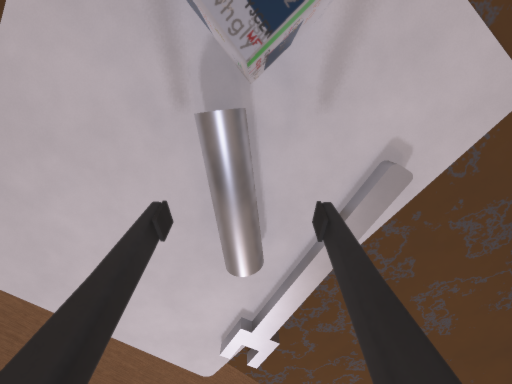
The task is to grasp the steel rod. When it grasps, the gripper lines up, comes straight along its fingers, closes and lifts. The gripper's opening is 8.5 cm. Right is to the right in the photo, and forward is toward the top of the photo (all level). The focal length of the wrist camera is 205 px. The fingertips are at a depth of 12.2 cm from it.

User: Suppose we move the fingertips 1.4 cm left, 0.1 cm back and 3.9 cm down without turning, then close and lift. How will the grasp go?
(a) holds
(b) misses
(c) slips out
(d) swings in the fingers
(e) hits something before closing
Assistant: a
